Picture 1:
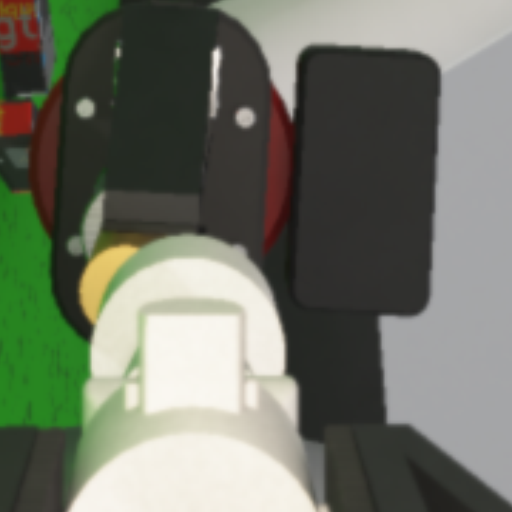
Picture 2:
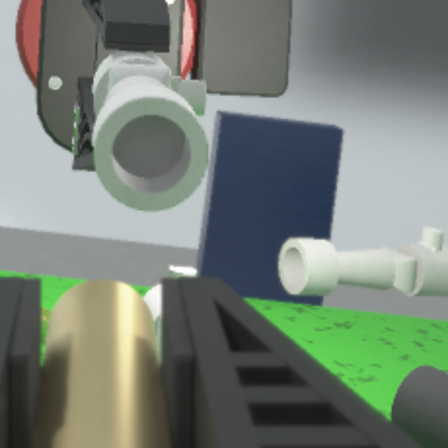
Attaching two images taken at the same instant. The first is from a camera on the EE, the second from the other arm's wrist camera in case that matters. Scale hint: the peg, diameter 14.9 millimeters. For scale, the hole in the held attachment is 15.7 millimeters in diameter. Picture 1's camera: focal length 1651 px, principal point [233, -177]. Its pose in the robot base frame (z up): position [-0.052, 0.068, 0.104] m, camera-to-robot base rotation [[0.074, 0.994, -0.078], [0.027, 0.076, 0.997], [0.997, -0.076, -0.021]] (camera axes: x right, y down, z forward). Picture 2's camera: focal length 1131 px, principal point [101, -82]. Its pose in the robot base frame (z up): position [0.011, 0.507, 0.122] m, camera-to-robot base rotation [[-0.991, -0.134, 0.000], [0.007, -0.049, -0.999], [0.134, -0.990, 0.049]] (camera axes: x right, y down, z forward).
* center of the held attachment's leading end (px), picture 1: [187, 325]
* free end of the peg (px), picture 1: [124, 291]
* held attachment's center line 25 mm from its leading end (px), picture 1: [188, 379]
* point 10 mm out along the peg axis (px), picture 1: [121, 303]
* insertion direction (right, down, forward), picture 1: [-0.02, 0.08, 1.00]
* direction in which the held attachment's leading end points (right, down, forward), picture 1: [-0.03, 0.06, 1.00]
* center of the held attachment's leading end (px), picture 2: [151, 154]
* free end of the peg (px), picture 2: [101, 333]
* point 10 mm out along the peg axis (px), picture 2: [101, 308]
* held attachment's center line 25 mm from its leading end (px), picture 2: [144, 129]
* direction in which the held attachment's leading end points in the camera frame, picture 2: [0.02, 0.01, -1.00]
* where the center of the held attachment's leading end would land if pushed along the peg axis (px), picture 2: [173, 258]
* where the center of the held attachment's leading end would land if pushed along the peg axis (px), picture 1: [189, 235]

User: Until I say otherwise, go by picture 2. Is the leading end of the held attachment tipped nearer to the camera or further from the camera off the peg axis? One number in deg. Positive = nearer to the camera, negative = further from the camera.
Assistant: -1

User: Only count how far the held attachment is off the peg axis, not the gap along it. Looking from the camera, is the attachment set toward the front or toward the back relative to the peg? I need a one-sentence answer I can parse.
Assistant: It is set toward the front.

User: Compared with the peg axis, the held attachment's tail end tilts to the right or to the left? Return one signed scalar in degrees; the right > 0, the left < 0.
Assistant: -1
